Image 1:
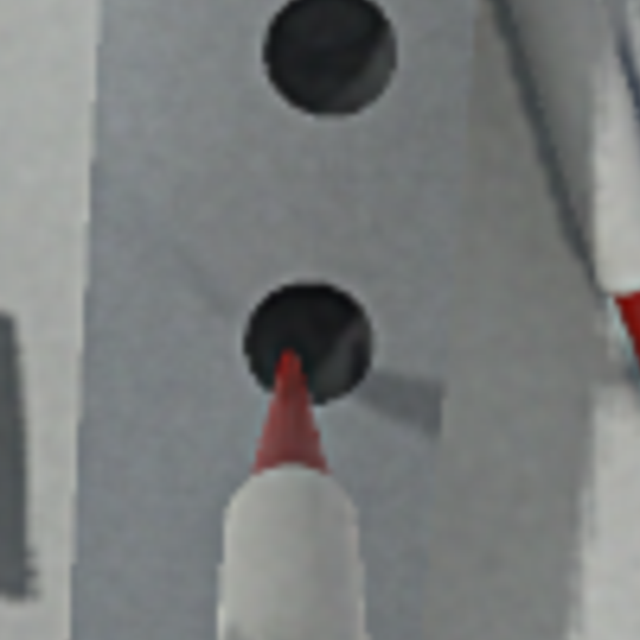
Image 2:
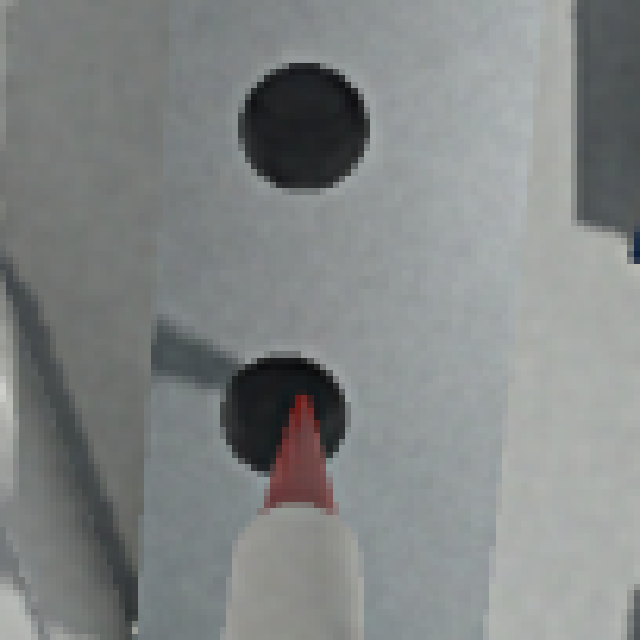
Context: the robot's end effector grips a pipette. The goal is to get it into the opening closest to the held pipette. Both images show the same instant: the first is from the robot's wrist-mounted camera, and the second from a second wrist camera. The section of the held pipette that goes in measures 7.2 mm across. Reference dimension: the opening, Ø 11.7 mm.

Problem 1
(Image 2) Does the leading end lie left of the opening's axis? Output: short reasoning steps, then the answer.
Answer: Leading end at (302, 403), opening at (283, 416)
Gap along the axis ≈ 0.4 mm
Pushed straight in, it lands at (302, 402)
Its miss has a component of 18.8 px right
Scale that way ≈ 11.05 px/mm
Offset = 18.8 / 11.05 = 1.7 mm
Answer: No
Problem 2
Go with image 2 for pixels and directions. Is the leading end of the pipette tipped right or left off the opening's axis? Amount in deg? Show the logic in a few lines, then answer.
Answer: Leading end at (302, 403)
50 mm back along its center line: (296, 590)
If it were straight, that would be at (303, 590)
The difference has a component of 6.8 px left
At about 14.42 px/mm, that's 6.8 / 14.42 = 0.5 mm
Its rear end leans asin(0.5 / 50) = 1° that way, so its leading end points right
Answer: Right, 1°
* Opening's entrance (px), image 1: (309, 343)
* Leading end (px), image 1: (289, 359)
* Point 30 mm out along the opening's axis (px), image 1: (309, 445)
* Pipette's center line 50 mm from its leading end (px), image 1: (291, 553)
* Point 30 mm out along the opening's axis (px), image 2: (280, 517)
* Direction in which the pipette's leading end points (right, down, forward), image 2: [0.02, -0.19, 0.98]
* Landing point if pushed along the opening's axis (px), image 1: (289, 357)
